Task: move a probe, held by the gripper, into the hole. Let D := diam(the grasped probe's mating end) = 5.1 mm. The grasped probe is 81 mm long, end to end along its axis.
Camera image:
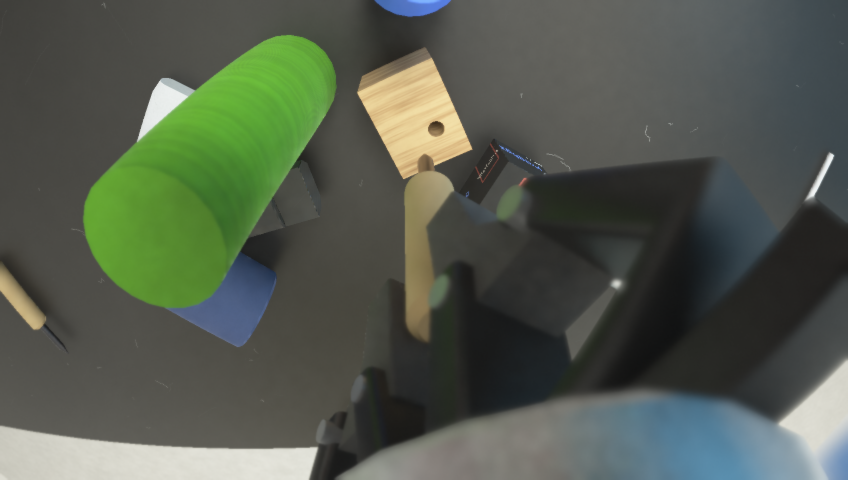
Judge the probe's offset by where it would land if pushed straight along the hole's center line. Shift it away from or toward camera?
Toward

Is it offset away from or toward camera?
Away

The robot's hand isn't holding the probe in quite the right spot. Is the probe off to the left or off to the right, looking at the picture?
It's off to the left.

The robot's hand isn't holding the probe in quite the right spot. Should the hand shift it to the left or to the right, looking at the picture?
It should shift it to the right.

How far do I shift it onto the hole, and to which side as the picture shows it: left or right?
5.9 mm to the right

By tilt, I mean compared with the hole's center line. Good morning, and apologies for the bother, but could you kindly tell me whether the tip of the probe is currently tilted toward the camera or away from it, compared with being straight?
Away
